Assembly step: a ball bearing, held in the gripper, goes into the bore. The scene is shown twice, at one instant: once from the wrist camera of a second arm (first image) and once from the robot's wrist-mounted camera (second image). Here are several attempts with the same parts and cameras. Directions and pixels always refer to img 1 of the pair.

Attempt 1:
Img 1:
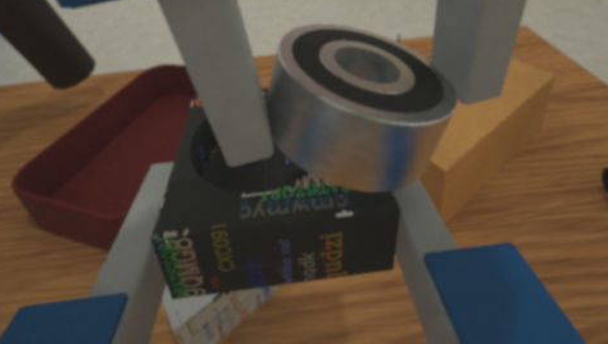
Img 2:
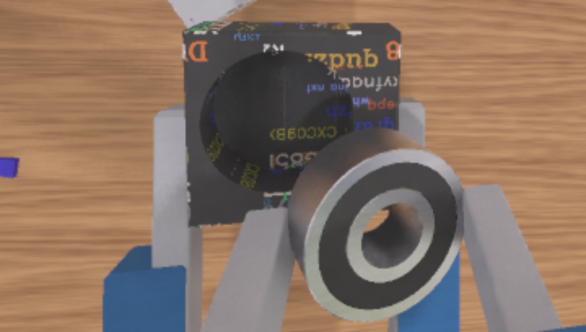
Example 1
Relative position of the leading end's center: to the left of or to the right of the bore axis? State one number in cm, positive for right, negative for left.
2.41
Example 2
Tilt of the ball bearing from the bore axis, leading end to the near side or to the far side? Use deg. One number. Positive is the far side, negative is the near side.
-1
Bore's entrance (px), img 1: (260, 135)

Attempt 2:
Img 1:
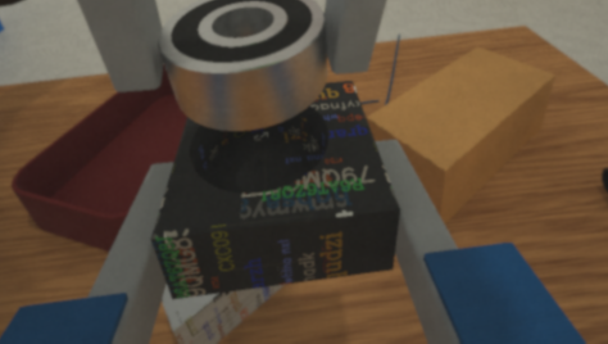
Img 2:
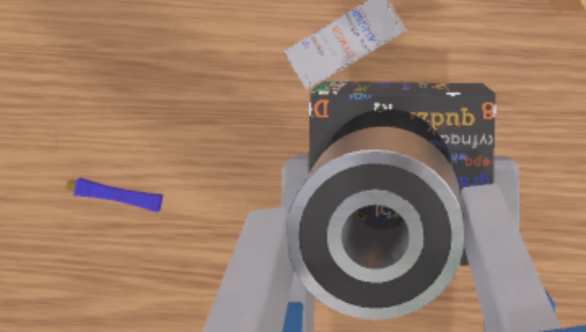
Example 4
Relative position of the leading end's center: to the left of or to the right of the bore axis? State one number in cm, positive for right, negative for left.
0.00
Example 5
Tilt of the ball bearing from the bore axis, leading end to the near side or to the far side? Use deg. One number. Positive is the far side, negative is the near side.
5
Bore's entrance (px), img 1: (260, 135)

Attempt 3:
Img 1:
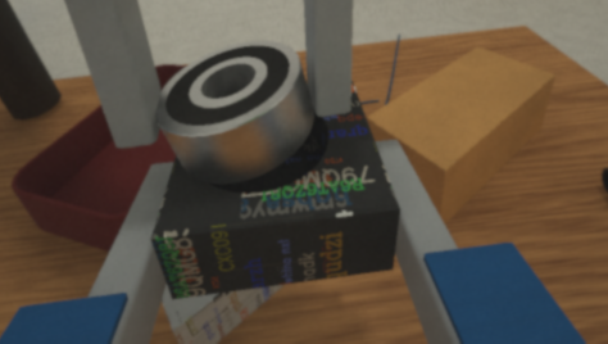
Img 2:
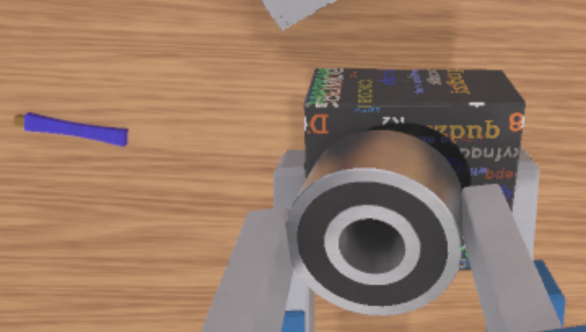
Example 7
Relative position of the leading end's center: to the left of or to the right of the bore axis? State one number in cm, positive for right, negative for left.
-0.35
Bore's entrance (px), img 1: (260, 135)

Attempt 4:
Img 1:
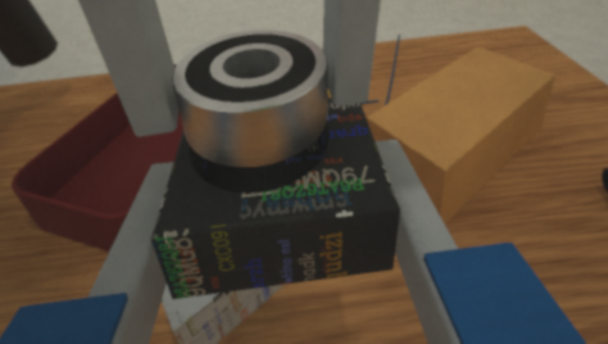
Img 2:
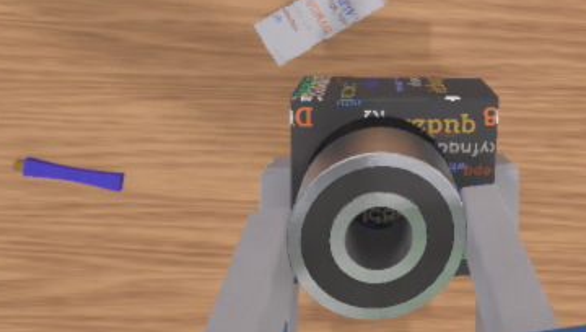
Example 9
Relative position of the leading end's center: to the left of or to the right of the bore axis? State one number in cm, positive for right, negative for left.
0.00
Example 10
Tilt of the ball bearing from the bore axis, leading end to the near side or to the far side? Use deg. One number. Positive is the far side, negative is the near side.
0
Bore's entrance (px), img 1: (260, 135)

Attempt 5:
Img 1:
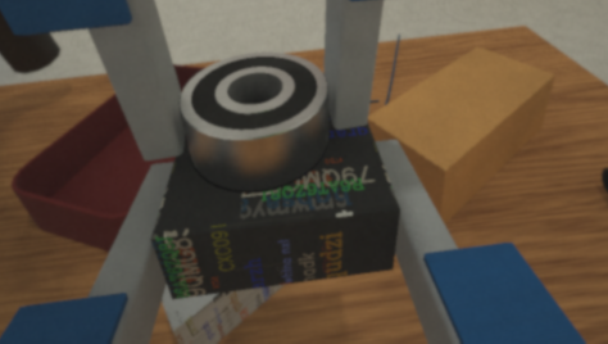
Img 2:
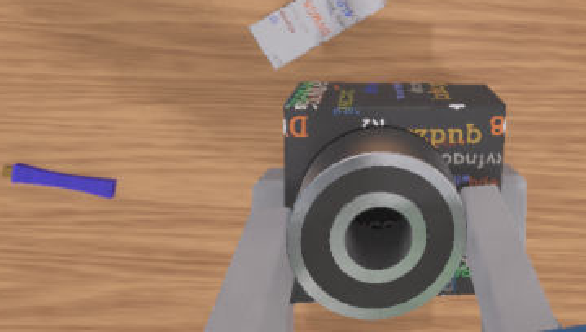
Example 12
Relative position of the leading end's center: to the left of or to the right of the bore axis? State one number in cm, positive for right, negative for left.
0.02
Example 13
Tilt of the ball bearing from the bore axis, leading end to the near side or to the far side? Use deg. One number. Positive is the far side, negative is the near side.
0
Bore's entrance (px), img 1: (260, 135)

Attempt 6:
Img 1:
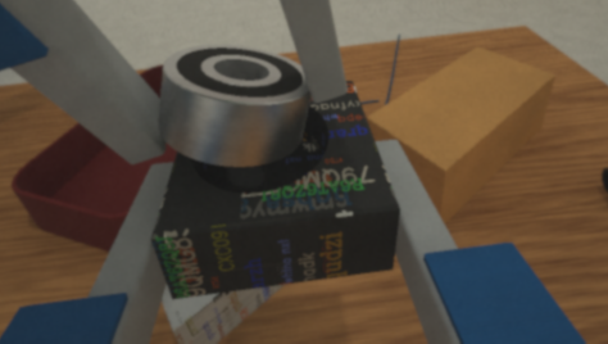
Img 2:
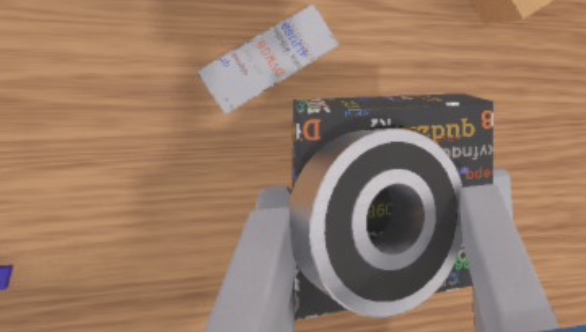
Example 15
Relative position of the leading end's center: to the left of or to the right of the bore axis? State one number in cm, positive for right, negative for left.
-0.74
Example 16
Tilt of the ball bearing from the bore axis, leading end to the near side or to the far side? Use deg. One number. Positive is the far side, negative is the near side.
-8
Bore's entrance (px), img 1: (260, 135)
